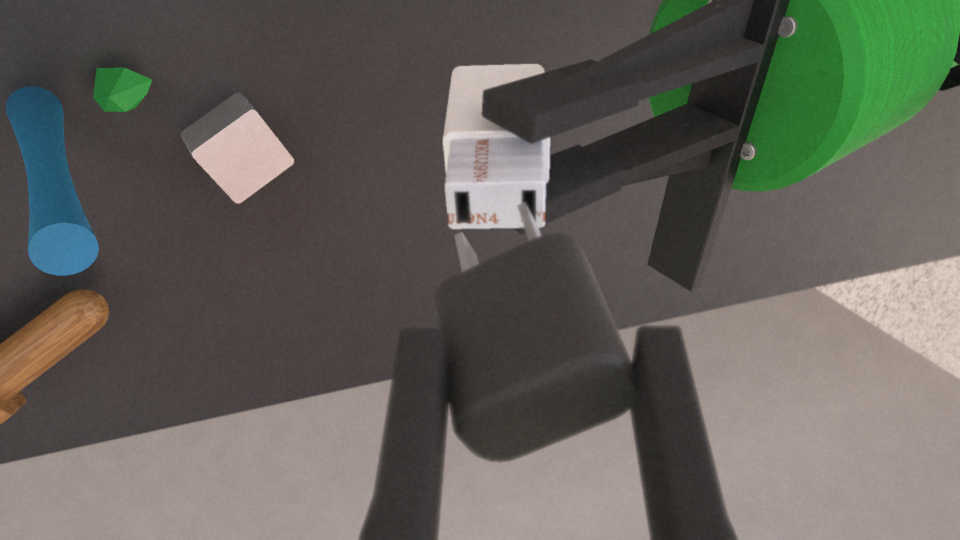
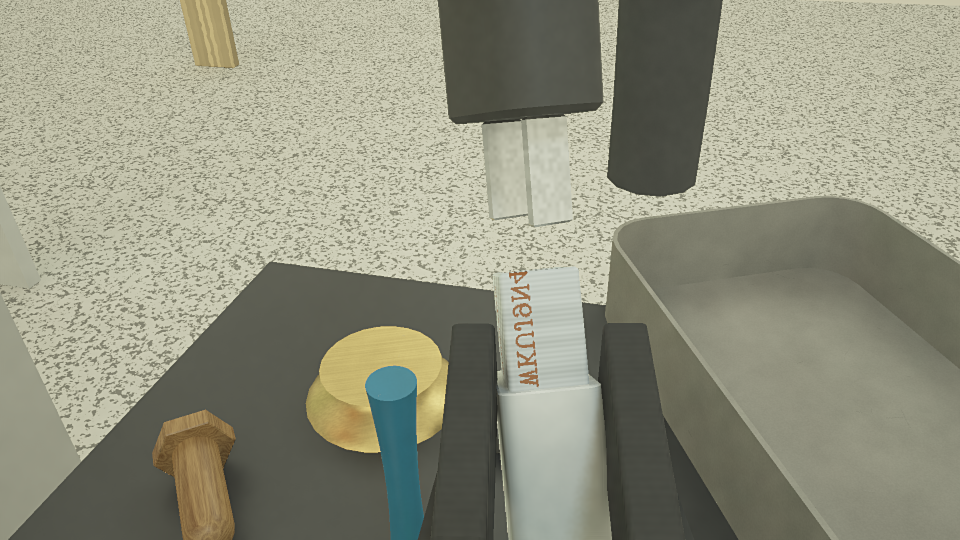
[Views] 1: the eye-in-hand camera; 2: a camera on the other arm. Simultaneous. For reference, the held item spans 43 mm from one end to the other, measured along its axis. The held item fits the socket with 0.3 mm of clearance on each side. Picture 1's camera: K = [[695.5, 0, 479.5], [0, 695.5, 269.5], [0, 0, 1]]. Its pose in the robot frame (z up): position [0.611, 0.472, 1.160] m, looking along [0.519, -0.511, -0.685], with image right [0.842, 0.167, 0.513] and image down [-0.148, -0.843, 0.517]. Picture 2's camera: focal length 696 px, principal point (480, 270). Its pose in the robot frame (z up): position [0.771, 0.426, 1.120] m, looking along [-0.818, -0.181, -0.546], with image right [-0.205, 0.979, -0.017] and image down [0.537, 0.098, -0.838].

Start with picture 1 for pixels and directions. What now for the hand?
Tilt the held item's rear end 10.9° left, pivoting on its tip. Roll it 22.5° clockwise, as seen from its rear end. Then push it straight in.
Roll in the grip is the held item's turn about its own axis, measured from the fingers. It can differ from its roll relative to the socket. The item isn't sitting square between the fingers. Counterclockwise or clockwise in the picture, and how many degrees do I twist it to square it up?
Clockwise, 22.5°
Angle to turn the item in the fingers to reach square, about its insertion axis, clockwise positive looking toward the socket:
+22.5°
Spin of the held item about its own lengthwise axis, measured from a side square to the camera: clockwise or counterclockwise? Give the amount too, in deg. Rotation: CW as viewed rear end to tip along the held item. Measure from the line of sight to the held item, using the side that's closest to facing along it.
11.8° counterclockwise
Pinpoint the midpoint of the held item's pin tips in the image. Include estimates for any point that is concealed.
(495, 229)
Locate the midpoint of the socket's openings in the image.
(495, 206)
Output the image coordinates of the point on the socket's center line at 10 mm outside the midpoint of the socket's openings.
(494, 239)
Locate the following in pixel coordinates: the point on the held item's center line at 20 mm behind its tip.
(517, 303)
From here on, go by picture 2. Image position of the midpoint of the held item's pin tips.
(529, 221)
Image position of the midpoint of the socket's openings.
(531, 270)
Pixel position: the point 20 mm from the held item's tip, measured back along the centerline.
(519, 82)
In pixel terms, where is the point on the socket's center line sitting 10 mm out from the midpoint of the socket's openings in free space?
(525, 203)
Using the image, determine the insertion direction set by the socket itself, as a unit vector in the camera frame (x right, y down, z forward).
[0.10, 1.00, 0.00]
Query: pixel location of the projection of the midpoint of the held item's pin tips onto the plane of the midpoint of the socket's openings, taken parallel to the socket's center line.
(533, 269)
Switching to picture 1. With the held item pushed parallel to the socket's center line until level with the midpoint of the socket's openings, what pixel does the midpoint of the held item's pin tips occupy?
(496, 205)
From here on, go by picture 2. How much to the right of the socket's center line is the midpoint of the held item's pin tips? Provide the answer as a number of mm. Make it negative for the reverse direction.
0
